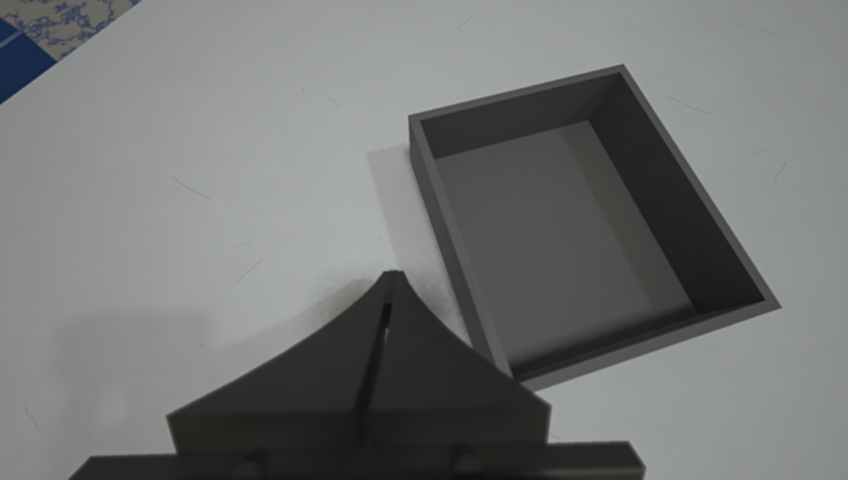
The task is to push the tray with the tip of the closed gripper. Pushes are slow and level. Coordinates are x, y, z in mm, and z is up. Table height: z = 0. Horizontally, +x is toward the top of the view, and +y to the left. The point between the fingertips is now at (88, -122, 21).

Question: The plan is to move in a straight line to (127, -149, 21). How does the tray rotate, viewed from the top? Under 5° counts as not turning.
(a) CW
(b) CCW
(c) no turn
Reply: a

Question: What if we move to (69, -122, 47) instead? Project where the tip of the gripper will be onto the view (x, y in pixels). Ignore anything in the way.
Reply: (387, 316)

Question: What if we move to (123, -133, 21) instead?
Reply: (422, 202)
